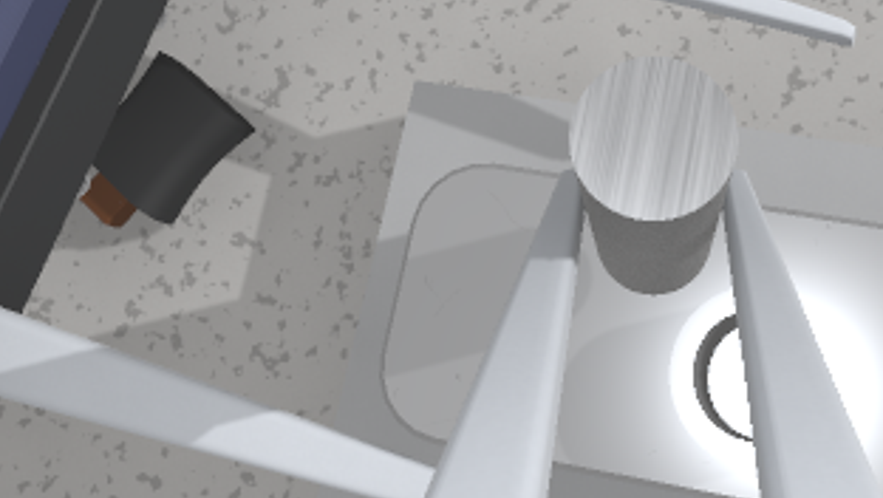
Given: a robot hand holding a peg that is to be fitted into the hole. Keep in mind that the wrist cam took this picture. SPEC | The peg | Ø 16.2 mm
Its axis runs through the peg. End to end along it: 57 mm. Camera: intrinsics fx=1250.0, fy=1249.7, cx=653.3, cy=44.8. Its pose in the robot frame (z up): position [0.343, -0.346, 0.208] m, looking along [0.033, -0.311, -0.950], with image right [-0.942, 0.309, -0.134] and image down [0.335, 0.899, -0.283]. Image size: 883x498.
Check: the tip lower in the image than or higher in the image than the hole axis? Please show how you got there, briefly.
Tip at [653, 236], hole at [756, 374]
Gap along the axis ≈ 1.6 mm
Pushed straight in, it lands at [655, 237]
Its miss has a component of 138.2 px up in the image
Scale that way ≈ 7.41 px/mm
Offset = 138.2 / 7.41 = 18.7 mm
=> Higher
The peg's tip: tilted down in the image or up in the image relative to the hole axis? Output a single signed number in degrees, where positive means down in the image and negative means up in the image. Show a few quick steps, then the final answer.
Tip at [653, 236]
50 mm back along its center line: [653, 154]
If it were straight, that would be at [587, 168]
The difference has a component of 13.0 px up in the image
At about 9.75 px/mm, that's 13.0 / 9.75 = 1.3 mm
Its back end leans asin(1.3 / 50) = 1° that way, so its tip points down in the image
=> +1
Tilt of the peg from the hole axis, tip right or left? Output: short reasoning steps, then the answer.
Tip at [653, 236]
50 mm back along its center line: [653, 154]
If it were straight, that would be at [587, 168]
The difference has a component of 65.5 px right
At about 9.78 px/mm, that's 65.5 / 9.78 = 6.7 mm
Its back end leans asin(6.7 / 50) = 8° that way, so its tip points left
=> Left
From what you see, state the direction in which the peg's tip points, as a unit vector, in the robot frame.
[0.14, -0.02, -0.99]
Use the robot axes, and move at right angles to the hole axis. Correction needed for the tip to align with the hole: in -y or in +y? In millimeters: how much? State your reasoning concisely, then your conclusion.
Move right ≈ 13.8 mm, along [-0.95, 0.31, 0.00]
Move down in the image ≈ 18.7 mm, along [0.31, 0.95, 0.00]
y: 13.8 × 0.31 + 18.7 × 0.95 = 22.0 mm
=> +y, 22.0 mm
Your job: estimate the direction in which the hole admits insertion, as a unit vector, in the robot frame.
[0.00, 0.00, -1.00]
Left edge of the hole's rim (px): [692, 375]
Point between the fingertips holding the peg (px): [653, 184]
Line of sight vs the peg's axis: 9°
